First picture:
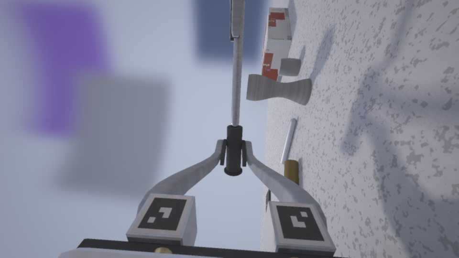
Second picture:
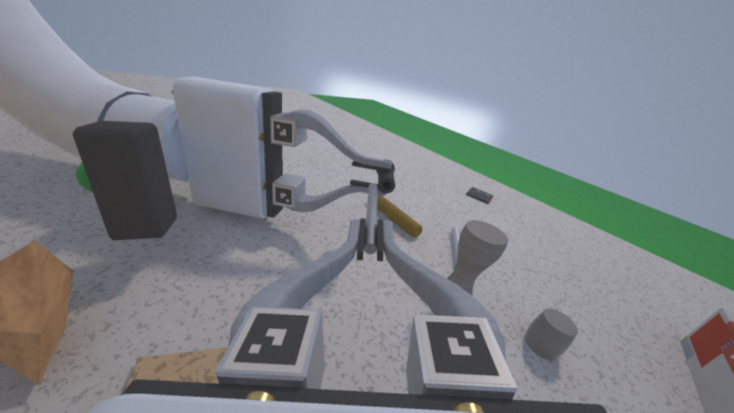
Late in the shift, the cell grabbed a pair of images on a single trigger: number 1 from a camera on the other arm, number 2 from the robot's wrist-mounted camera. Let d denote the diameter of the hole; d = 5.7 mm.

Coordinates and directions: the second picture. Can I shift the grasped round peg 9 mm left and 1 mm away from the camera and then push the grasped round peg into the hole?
No. That move goes the wrong way. Shift the grasped round peg 9 mm right and 1 mm away from the camera. Then push it straight in.
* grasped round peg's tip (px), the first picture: (234, 126)
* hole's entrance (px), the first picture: (234, 126)
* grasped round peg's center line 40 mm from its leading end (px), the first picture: (237, 59)
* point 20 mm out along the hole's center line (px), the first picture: (236, 97)
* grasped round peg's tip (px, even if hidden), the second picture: (373, 185)
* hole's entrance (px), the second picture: (386, 185)
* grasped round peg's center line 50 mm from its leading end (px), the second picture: (371, 225)
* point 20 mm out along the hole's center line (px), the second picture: (387, 198)
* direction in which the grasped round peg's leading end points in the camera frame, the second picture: [0.03, -0.44, 0.90]
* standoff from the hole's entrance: 3 mm
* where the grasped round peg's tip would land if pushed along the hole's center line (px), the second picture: (373, 184)
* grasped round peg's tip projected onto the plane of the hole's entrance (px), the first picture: (234, 130)

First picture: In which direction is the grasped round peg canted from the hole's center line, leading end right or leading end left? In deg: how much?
left, 0.2 degrees
